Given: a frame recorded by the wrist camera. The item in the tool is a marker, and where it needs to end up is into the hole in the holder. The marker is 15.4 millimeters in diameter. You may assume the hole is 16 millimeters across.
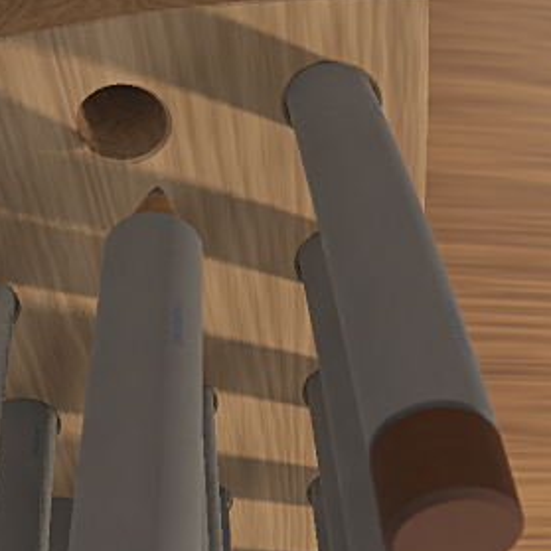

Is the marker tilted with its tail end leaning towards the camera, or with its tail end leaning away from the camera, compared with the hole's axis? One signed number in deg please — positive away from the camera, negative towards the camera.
0

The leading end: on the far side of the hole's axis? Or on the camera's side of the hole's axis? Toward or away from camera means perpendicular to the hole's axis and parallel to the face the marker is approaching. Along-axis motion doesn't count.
Far side

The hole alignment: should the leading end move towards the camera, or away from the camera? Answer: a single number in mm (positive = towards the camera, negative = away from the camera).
8

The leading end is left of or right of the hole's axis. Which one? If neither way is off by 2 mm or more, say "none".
Right

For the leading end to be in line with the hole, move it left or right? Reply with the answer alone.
Left

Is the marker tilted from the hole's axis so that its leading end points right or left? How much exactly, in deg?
Right, 3°

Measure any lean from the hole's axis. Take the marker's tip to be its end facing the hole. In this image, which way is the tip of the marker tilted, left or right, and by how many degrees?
Right, 3 degrees
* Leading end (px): x=157, y=190
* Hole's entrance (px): x=121, y=124
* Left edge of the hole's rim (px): x=75, y=125
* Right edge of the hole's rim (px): x=167, y=124
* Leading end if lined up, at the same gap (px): x=120, y=153
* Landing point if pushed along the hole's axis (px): x=156, y=160
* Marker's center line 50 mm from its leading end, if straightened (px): x=162, y=380
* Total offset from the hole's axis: 10 mm
